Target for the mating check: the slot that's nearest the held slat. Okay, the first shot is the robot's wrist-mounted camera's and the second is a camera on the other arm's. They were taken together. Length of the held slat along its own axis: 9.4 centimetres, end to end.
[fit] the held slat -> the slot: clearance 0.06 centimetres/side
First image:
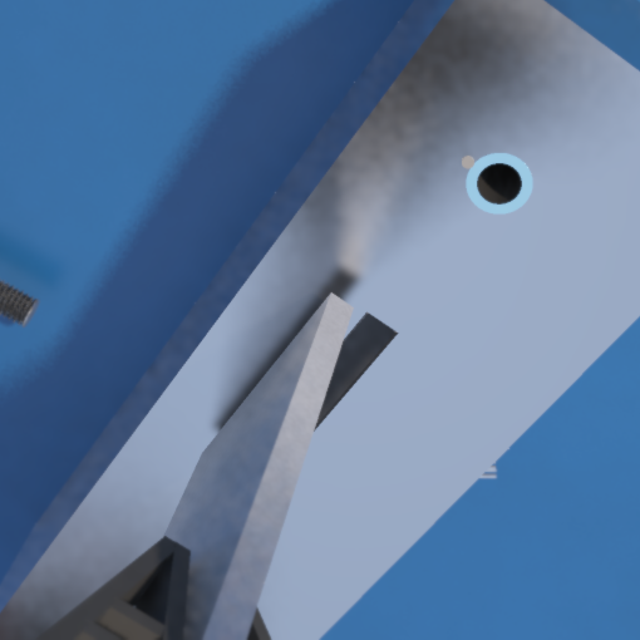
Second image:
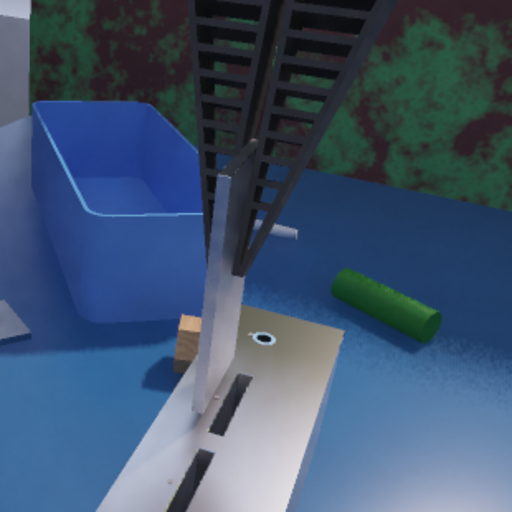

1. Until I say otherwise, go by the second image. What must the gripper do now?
Shift the held slat 0.0081 m to the right and 0.0047 m toward the viewer. Then push it straight in.
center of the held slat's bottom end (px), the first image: (274, 383)
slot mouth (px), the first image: (310, 408)
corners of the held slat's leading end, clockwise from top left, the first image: (331, 291), (354, 307), (222, 465), (202, 452)
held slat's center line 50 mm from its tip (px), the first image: (191, 588)
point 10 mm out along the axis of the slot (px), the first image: (301, 440)
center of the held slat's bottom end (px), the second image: (213, 382)
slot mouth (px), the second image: (231, 402)
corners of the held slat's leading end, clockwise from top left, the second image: (223, 354), (234, 356), (202, 414), (191, 411)
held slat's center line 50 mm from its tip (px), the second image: (227, 271)
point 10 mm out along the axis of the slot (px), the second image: (235, 381)
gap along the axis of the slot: 0.0044 m
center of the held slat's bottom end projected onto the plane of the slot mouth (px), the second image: (212, 391)
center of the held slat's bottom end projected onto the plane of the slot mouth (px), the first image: (278, 369)
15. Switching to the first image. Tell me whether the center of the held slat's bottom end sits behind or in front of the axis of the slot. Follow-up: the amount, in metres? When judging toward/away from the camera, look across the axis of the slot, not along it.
in front, 0.0057 m
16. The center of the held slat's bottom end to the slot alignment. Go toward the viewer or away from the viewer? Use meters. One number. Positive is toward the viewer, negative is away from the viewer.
-0.0057
